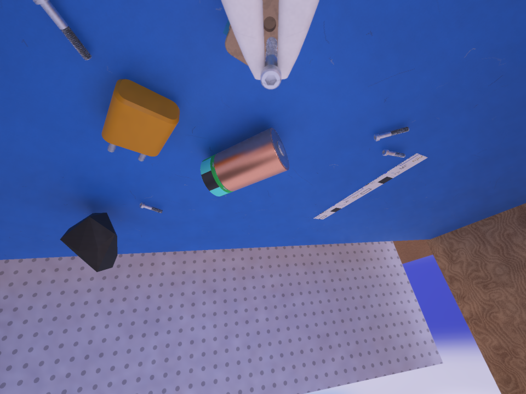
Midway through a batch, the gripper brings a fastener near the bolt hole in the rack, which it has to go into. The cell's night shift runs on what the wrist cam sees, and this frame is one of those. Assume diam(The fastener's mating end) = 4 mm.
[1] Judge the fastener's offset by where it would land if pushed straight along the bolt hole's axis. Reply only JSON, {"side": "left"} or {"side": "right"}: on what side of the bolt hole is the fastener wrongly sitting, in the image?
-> {"side": "right"}
